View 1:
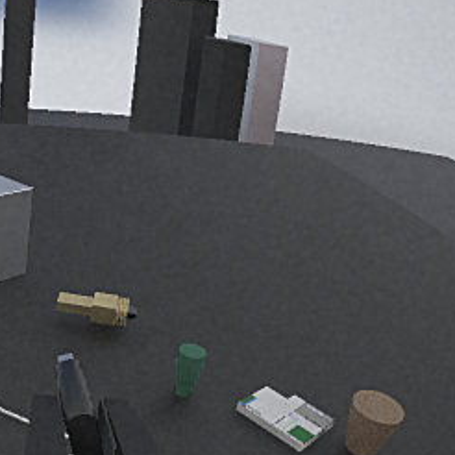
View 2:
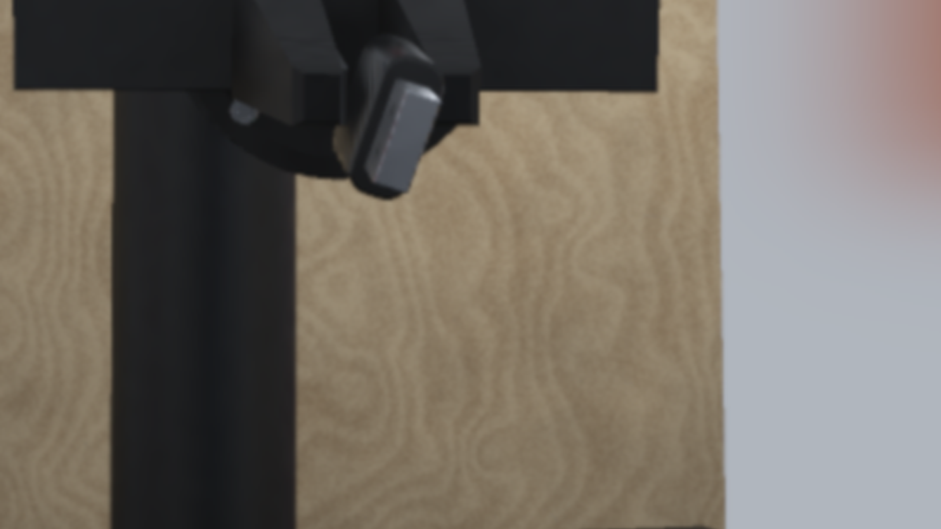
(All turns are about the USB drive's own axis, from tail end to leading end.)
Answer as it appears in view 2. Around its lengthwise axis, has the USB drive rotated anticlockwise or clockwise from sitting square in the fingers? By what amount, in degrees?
clockwise, 19 degrees

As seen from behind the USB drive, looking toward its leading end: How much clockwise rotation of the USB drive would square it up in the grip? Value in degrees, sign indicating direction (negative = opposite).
+19

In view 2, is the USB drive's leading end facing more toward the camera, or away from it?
toward

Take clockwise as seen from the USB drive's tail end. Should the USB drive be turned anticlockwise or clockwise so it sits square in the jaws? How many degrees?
clockwise, 19 degrees

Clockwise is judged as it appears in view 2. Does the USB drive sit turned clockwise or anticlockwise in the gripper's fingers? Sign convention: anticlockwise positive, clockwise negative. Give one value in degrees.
-19
